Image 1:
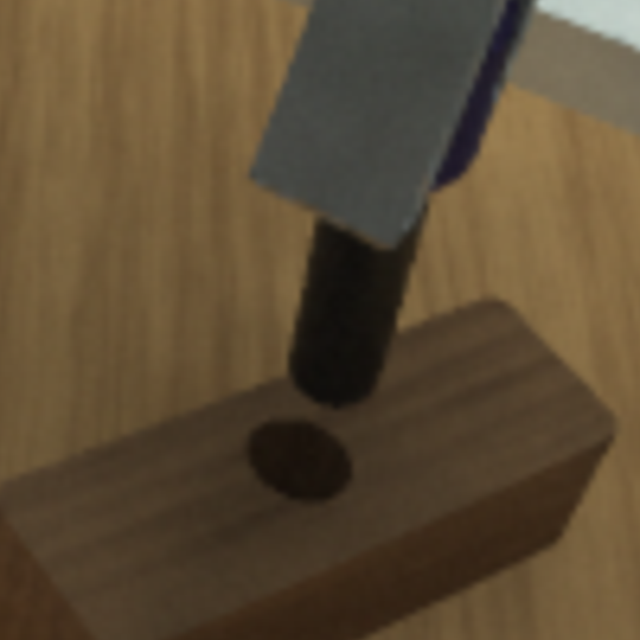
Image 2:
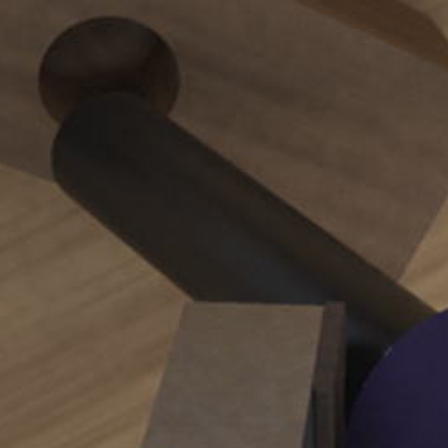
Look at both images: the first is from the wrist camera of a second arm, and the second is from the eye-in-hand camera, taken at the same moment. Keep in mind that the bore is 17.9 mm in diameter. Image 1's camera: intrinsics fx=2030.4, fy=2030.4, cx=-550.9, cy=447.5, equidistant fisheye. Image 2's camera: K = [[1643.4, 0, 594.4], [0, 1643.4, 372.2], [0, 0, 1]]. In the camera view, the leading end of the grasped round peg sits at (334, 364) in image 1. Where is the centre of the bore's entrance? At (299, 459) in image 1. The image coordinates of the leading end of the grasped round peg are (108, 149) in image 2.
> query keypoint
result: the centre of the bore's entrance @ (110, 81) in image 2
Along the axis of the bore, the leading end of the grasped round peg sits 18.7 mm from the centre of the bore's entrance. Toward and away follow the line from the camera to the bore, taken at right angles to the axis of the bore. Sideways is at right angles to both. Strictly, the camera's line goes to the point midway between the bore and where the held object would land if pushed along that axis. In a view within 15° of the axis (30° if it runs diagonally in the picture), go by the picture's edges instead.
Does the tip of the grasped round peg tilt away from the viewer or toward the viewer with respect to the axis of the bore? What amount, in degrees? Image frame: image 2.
5° toward

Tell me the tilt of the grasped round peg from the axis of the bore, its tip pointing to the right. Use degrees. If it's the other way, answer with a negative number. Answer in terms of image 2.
-20

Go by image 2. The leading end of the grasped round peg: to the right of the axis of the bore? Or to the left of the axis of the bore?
Left

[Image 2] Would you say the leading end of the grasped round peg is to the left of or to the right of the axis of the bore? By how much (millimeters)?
3 mm left

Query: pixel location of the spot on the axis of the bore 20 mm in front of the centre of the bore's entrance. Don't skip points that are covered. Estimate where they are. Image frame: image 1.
(334, 370)

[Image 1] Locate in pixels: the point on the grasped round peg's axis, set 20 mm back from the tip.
(350, 299)

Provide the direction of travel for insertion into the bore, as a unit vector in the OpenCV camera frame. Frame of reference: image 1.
[0.03, 0.67, 0.74]

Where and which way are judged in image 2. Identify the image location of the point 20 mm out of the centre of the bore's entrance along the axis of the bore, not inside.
(132, 147)

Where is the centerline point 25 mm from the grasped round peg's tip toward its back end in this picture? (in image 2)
(218, 234)

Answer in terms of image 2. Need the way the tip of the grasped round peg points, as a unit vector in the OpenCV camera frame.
[-0.67, -0.46, 0.59]

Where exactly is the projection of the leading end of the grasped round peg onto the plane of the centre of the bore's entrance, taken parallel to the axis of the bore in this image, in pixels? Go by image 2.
(89, 87)

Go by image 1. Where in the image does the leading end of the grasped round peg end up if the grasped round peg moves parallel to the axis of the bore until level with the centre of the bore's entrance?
(302, 447)
